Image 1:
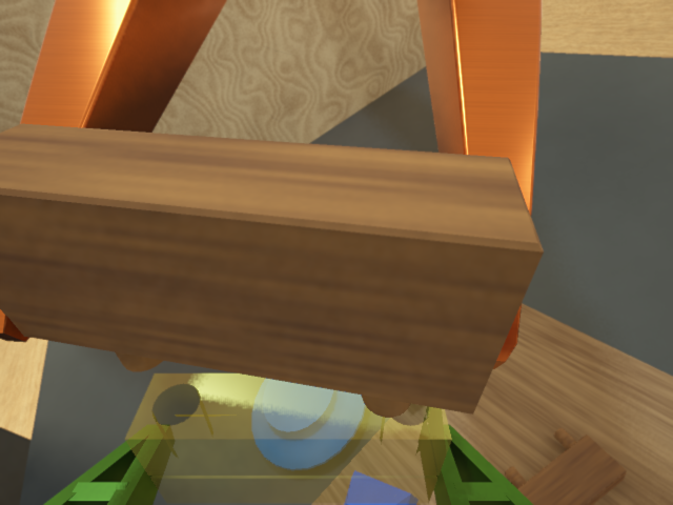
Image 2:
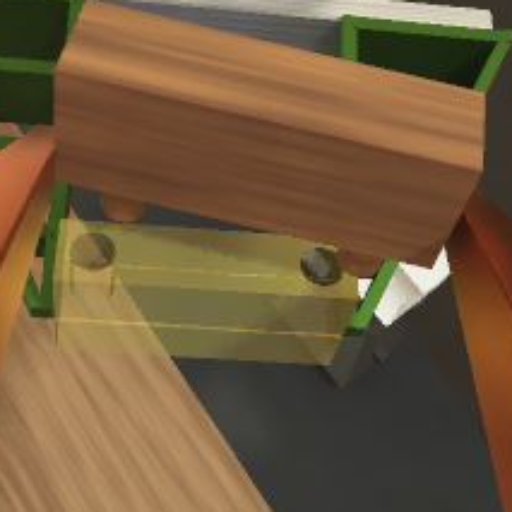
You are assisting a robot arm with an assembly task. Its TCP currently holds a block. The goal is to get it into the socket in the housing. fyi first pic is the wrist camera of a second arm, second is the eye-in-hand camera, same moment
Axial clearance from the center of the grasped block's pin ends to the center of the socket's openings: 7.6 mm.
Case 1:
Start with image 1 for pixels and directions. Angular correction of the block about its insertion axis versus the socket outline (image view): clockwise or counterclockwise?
counterclockwise

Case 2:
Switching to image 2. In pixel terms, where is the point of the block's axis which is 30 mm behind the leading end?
(274, 94)

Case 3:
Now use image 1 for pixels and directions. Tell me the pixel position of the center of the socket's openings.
(291, 403)

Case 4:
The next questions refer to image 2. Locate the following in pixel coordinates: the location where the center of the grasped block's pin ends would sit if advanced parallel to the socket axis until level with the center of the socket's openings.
(234, 260)

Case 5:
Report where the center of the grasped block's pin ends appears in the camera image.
(240, 233)

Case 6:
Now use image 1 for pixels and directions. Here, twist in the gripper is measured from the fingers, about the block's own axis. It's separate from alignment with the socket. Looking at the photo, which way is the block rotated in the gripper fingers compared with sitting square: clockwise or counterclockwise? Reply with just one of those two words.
clockwise

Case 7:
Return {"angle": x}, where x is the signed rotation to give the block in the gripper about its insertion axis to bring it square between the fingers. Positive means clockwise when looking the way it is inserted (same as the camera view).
{"angle": -7}

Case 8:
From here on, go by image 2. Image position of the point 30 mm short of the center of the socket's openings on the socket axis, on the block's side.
(233, 137)

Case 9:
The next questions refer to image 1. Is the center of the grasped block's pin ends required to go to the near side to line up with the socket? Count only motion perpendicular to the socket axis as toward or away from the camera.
yes

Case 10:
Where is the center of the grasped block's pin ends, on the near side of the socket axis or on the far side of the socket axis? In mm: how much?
far side, 1 mm

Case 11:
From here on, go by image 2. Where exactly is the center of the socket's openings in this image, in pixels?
(209, 258)

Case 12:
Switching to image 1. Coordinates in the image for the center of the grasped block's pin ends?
(260, 373)

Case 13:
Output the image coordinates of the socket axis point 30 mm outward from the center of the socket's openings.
(272, 249)

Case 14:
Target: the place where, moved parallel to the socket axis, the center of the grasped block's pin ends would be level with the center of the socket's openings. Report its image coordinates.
(266, 403)

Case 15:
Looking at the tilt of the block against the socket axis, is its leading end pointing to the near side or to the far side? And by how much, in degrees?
far side, 2 degrees

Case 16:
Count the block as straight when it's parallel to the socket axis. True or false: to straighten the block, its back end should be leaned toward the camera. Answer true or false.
false

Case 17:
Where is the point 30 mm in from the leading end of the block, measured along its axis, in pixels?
(216, 192)

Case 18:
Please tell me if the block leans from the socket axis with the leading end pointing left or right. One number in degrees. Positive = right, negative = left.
1

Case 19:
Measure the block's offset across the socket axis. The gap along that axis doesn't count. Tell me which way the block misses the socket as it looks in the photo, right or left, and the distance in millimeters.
Left, 4 millimeters

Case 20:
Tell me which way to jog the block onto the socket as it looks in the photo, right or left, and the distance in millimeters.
Right, 4 millimeters
